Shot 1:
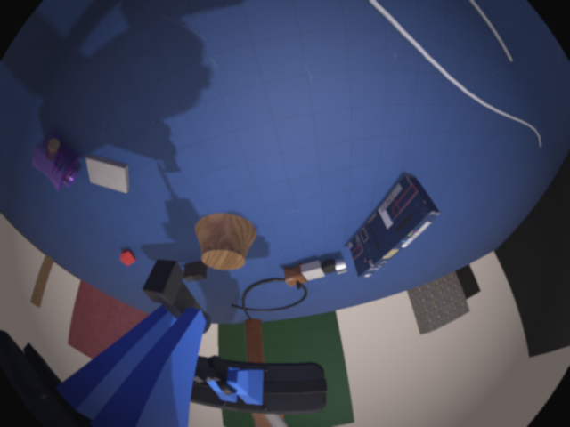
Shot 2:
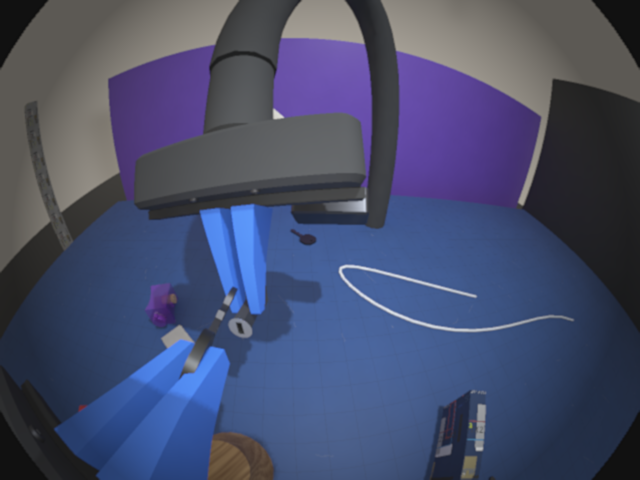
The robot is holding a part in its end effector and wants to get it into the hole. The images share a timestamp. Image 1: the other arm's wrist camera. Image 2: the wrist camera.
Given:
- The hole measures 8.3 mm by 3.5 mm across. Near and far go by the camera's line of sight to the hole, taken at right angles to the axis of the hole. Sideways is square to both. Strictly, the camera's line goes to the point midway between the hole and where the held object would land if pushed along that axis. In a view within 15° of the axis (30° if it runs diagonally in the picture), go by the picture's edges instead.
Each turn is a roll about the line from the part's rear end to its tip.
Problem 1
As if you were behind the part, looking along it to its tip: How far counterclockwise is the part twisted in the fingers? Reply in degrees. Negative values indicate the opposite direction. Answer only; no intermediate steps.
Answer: -30
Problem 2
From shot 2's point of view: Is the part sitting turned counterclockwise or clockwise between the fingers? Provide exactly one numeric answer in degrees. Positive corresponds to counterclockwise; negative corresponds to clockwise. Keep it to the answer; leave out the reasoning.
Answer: -30
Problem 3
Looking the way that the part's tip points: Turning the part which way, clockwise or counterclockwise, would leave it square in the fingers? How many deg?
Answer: counterclockwise, 30 degrees
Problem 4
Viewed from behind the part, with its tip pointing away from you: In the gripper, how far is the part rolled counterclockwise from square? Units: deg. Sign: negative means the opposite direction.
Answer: -30
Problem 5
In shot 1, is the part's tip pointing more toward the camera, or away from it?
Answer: toward
